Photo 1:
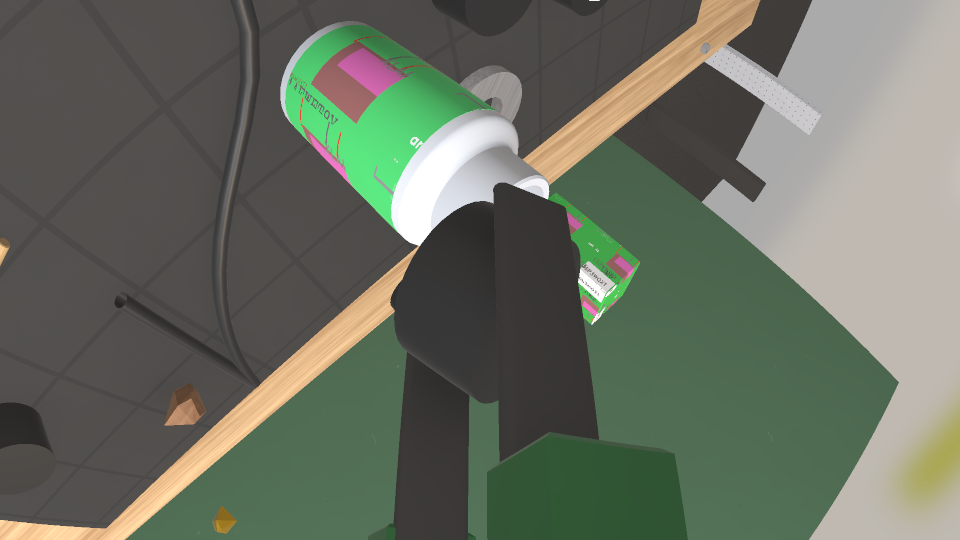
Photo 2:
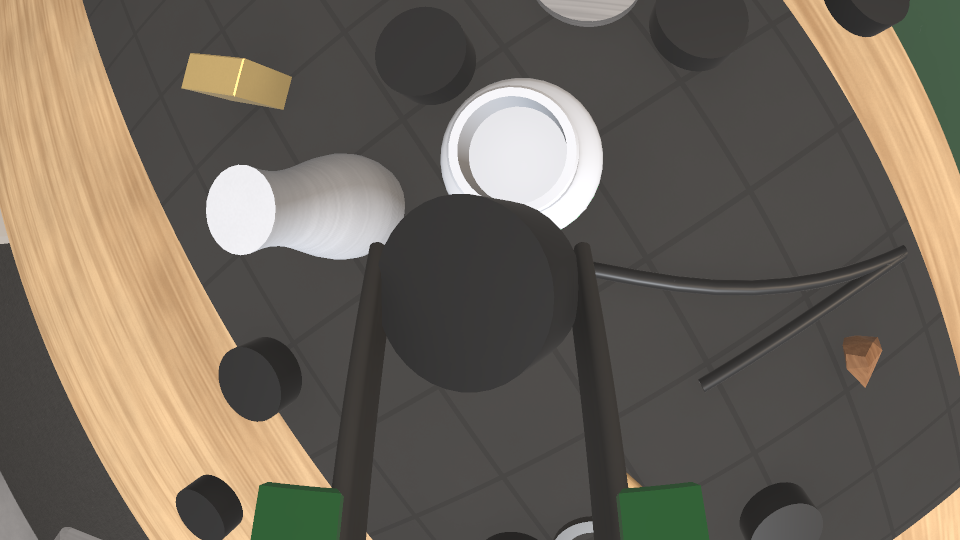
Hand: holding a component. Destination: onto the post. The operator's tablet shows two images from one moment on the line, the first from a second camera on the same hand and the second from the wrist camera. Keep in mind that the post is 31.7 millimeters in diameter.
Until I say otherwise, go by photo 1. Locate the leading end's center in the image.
(455, 280)

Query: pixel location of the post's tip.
(510, 225)

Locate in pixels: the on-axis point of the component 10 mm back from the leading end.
(491, 301)

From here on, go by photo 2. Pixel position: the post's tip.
(511, 149)

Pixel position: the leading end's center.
(499, 285)

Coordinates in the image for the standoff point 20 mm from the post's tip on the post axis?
(498, 139)

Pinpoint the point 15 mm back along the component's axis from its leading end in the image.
(469, 292)

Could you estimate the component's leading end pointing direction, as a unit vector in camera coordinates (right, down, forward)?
[0.42, -0.06, 0.90]

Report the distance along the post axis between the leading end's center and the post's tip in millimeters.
9.4 mm

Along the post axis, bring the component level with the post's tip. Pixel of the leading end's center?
(505, 279)

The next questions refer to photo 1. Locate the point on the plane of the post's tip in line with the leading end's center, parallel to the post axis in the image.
(428, 253)

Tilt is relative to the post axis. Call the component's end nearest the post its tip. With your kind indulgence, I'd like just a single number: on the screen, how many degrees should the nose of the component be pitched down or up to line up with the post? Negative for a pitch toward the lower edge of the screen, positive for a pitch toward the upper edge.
+13°

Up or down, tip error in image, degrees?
Down 13°

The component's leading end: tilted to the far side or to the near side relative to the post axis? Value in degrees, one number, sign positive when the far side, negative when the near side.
7

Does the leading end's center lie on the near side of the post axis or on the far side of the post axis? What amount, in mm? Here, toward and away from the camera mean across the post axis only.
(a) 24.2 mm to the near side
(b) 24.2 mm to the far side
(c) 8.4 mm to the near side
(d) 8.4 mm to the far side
a

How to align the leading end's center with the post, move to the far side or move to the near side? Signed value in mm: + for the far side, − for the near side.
24.2

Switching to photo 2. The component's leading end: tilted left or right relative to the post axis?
right
